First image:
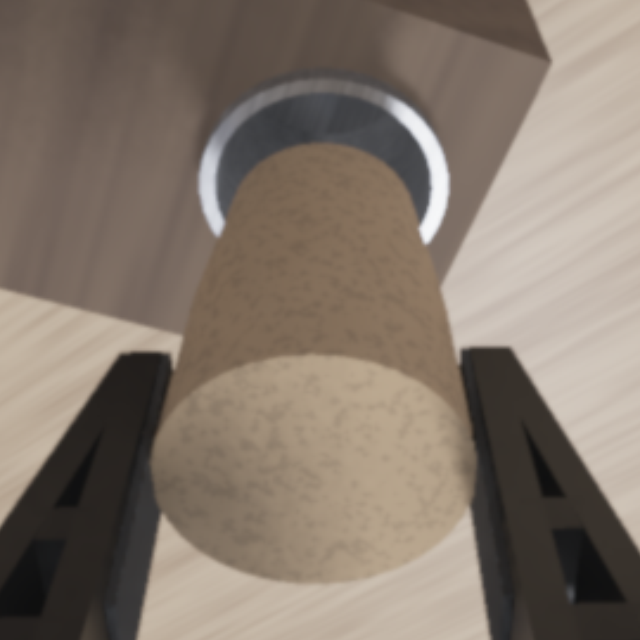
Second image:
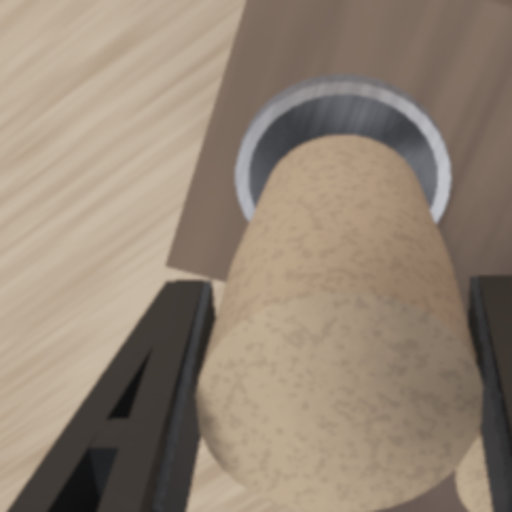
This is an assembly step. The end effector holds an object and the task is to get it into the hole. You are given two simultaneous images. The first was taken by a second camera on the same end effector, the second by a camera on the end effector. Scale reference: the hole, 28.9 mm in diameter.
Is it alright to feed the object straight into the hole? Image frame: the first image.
Yes. It's lined up and straight, so push it straight in.
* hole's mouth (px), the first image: (324, 190)
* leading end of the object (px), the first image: (323, 223)
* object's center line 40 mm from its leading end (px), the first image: (315, 463)
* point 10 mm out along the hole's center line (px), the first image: (322, 233)
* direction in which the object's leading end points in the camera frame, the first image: [-0.03, -0.53, 0.85]
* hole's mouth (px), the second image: (343, 181)
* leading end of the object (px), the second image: (343, 207)
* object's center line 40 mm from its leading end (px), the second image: (341, 397)
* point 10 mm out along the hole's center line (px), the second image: (343, 215)
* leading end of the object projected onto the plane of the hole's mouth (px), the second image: (343, 181)
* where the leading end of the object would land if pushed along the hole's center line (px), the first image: (324, 190)
